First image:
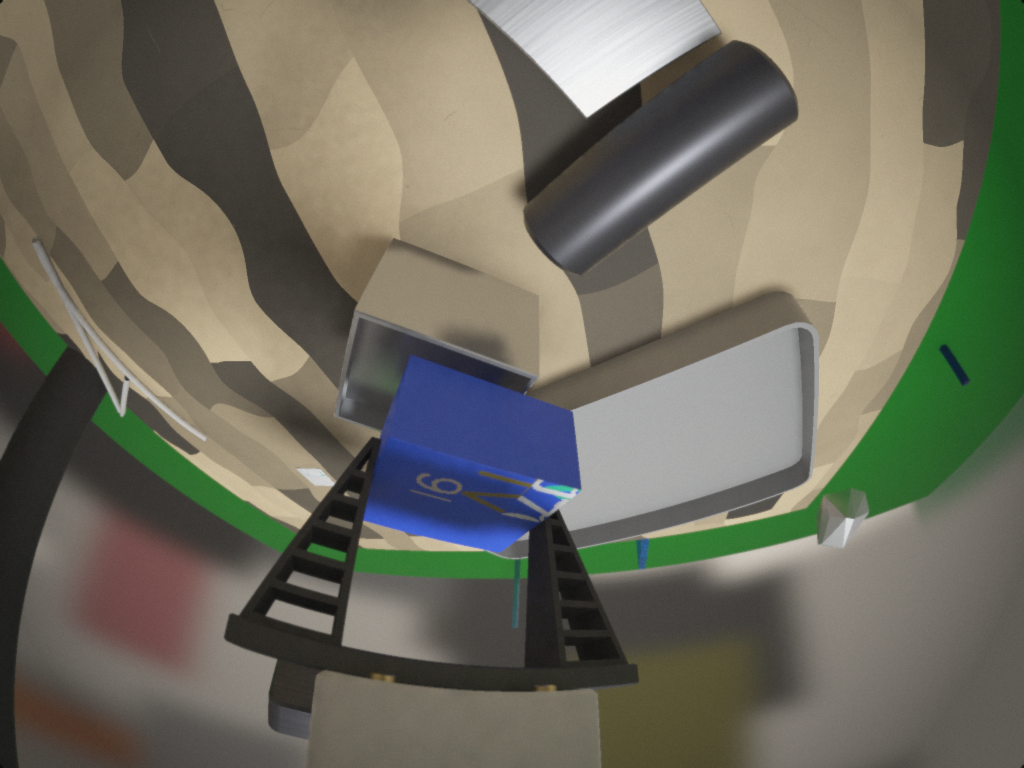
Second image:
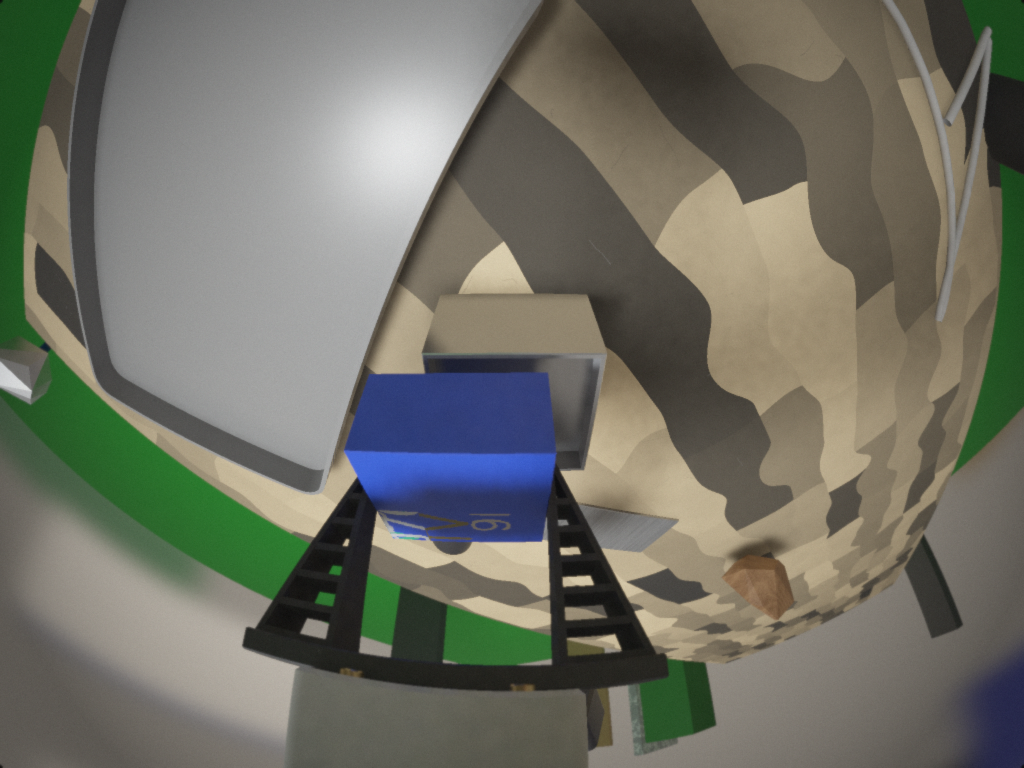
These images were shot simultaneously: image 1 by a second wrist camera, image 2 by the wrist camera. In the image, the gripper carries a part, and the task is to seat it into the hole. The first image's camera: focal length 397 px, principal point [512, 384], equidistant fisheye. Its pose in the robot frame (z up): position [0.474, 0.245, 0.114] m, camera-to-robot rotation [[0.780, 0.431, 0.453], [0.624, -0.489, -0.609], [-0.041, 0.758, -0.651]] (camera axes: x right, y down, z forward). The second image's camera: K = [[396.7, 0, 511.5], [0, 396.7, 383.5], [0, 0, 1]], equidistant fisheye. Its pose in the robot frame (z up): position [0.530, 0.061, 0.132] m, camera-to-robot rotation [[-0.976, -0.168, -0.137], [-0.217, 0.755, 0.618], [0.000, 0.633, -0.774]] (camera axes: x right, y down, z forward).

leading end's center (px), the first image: [464, 433]
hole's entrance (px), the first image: [422, 399]
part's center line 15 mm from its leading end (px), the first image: [460, 473]
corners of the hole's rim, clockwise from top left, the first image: [359, 317], [531, 378], [467, 456], [338, 416]
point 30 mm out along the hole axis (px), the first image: [403, 485]
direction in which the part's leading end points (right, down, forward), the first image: [0.01, -0.71, 0.71]
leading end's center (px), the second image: [464, 430]
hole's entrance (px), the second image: [514, 421]
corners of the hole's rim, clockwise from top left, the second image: [427, 358], [601, 358], [581, 468], [446, 468]
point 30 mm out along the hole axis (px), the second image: [514, 496]
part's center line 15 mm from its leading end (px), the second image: [460, 470]
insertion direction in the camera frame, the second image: [0.00, -0.63, 0.77]
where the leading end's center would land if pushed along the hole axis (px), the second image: [465, 417]
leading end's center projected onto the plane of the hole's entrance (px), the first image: [466, 417]

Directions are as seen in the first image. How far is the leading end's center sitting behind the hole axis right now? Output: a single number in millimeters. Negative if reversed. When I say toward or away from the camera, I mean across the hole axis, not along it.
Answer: 5.2

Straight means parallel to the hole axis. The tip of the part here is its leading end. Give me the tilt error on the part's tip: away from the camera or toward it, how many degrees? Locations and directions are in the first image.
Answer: Away from the camera, 4.7°

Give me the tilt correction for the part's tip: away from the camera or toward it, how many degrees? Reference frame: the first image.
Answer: Toward the camera, 4.7°

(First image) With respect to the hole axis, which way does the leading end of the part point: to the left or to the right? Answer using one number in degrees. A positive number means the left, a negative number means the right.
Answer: 0.6

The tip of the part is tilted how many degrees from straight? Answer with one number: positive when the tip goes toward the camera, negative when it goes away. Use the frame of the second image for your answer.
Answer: +4.7°

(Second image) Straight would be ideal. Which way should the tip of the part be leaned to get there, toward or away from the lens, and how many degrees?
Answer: Away from the lens, 4.7°
